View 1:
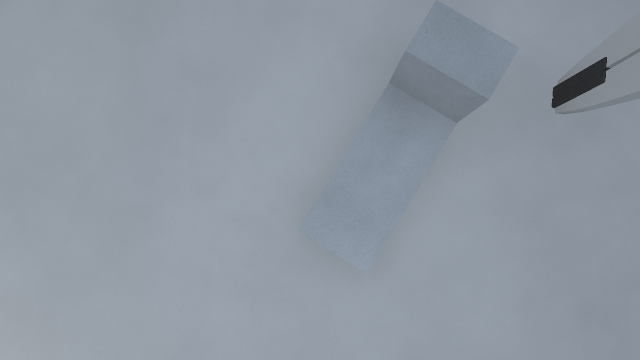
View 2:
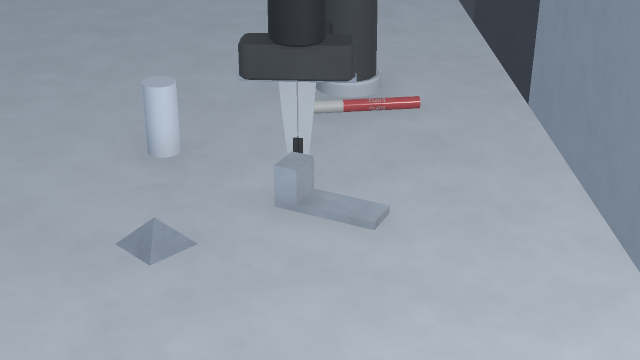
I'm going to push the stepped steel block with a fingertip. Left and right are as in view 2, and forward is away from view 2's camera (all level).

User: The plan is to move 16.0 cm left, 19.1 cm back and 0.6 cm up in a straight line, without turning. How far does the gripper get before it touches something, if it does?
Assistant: About 18.0 cm
